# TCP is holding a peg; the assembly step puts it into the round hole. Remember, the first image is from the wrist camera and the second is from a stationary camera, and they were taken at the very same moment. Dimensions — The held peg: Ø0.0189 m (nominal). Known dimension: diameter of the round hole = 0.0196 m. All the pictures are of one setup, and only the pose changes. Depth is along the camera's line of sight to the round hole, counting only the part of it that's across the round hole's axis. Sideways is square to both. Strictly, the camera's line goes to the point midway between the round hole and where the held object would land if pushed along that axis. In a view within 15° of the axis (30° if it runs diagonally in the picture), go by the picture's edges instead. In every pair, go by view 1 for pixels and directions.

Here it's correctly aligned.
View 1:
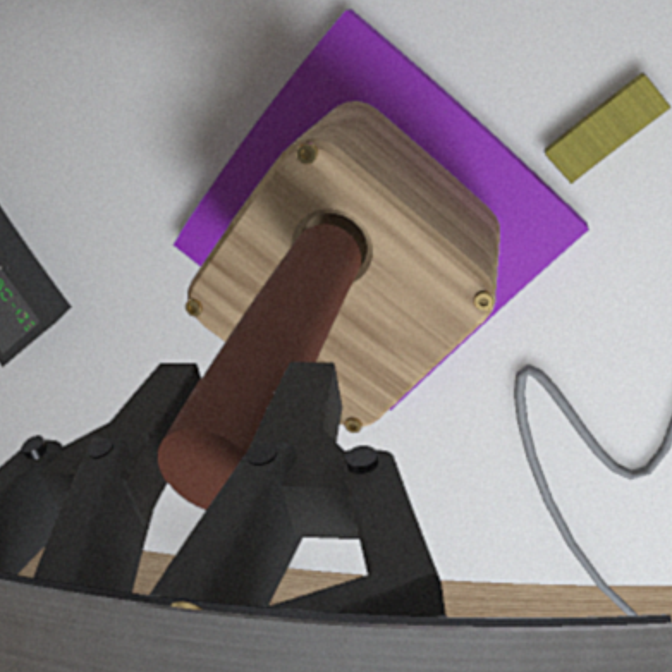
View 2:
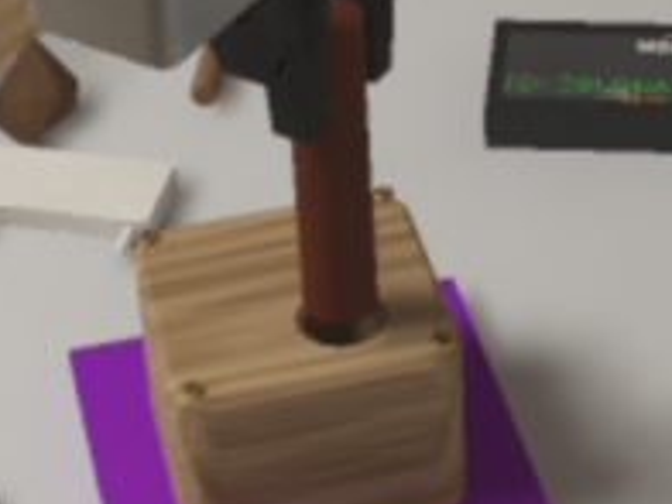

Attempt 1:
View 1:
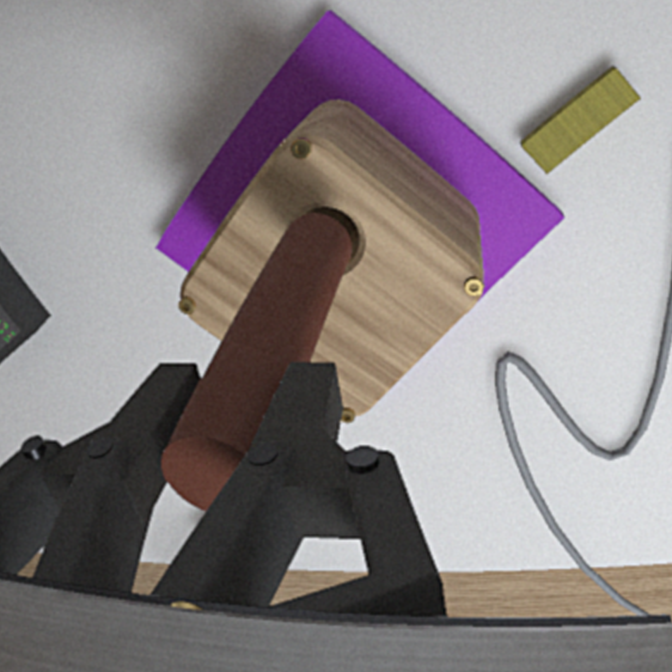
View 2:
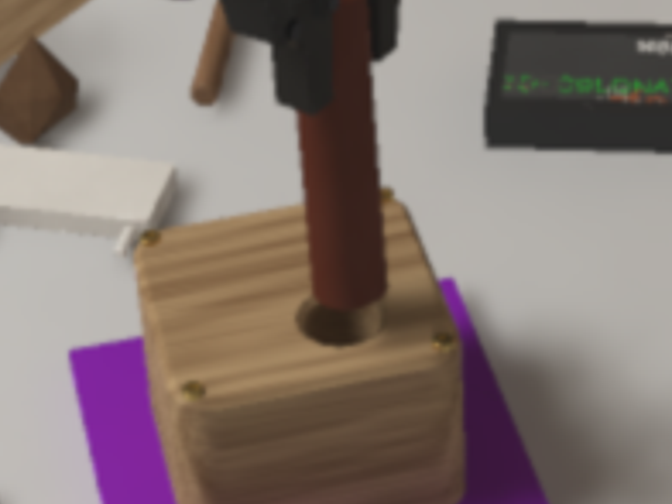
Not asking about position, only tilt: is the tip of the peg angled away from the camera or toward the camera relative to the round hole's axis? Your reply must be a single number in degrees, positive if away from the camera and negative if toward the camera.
-4.2
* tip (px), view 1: x=316, y=246
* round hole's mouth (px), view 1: x=325, y=241
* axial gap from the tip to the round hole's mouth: 1.08 cm

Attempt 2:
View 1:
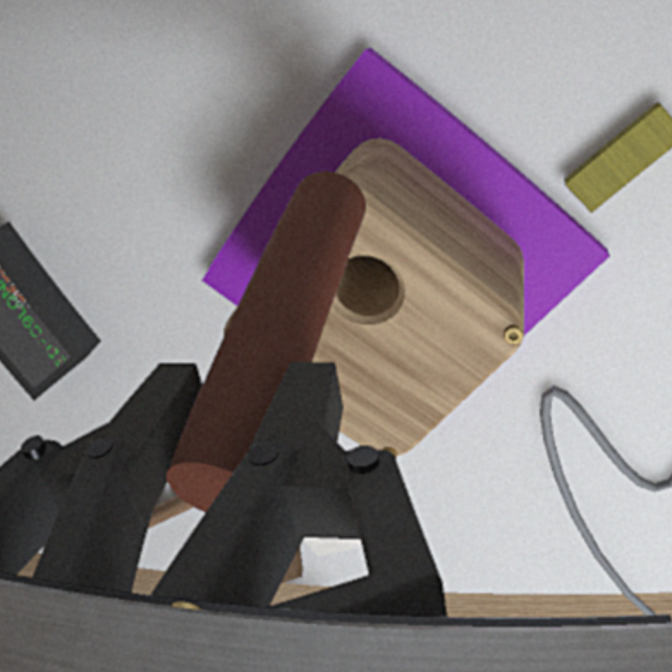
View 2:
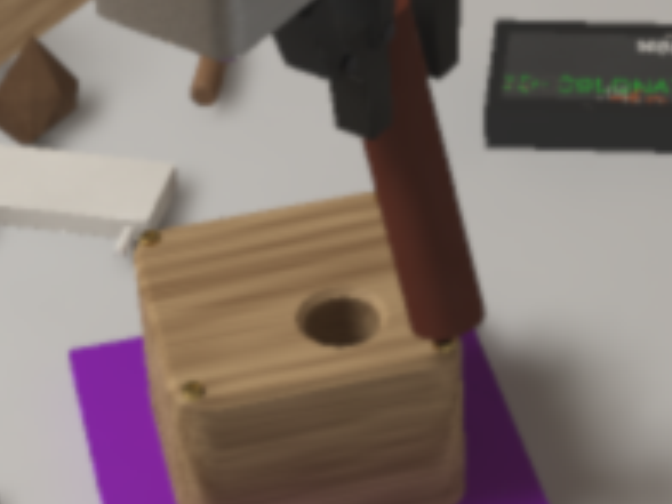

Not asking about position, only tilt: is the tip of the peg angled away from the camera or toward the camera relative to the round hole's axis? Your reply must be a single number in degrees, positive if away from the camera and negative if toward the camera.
-14.0
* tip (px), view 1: x=330, y=202
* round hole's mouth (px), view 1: x=364, y=289
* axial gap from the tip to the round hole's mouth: 0.88 cm

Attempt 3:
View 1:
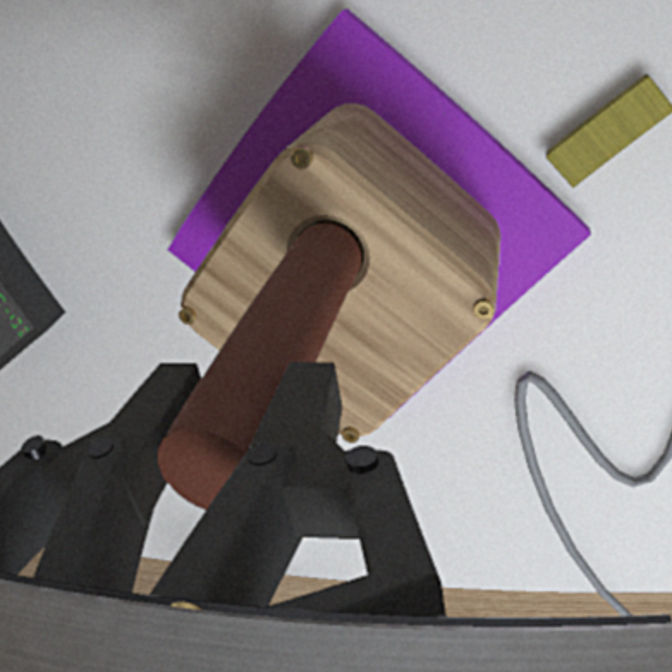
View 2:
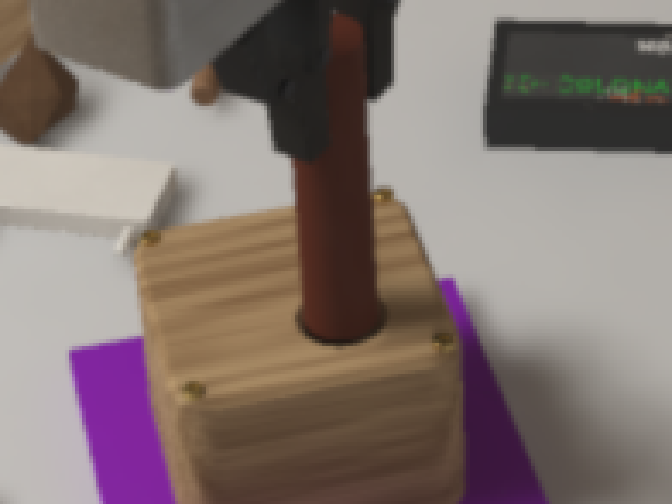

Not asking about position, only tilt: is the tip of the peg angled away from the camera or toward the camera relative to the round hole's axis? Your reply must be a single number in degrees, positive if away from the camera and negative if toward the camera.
-0.1
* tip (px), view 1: x=326, y=256
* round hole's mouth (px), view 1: x=327, y=255
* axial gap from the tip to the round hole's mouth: 0.02 cm
